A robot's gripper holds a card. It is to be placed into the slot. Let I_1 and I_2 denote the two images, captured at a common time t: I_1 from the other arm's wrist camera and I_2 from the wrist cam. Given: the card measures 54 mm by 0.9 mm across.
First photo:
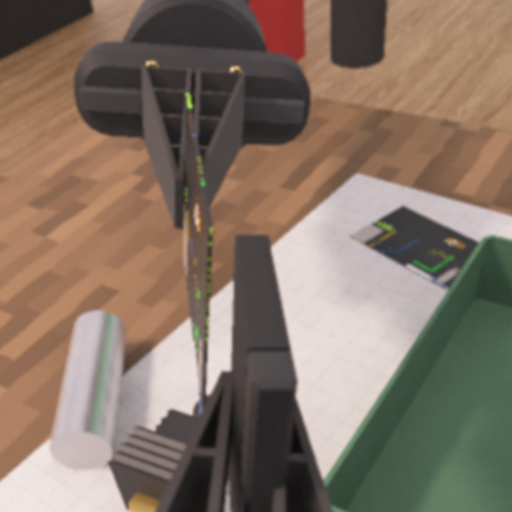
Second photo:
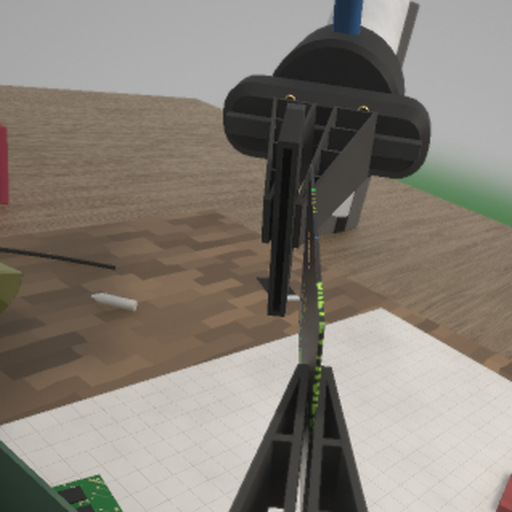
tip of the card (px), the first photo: (206, 342)
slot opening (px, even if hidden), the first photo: (245, 365)
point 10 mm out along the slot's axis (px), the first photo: (242, 338)
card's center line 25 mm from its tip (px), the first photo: (199, 282)
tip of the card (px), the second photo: (305, 252)
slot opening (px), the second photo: (281, 237)
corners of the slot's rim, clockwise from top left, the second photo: (283, 148), (292, 149), (279, 312), (272, 311)
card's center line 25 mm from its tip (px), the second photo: (306, 291)
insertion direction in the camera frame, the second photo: [0.03, -0.62, 0.78]
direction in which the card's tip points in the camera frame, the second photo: [-0.03, -0.61, 0.79]
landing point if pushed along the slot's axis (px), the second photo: (306, 240)
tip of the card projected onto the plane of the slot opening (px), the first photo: (207, 365)
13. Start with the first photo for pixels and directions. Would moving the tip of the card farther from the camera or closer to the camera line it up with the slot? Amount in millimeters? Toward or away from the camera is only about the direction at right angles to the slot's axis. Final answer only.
1 mm farther
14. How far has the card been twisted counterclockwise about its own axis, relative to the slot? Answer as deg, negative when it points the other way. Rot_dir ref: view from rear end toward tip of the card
+1
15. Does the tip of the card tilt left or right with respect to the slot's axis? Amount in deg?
3° right
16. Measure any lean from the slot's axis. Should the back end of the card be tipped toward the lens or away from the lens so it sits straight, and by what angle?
Away from the lens, 2°
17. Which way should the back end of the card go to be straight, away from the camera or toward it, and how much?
Away from the camera, 2 degrees.
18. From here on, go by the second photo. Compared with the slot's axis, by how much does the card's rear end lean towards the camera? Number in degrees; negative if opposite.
+2
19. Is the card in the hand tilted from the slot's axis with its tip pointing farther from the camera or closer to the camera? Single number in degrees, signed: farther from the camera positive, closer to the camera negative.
+2
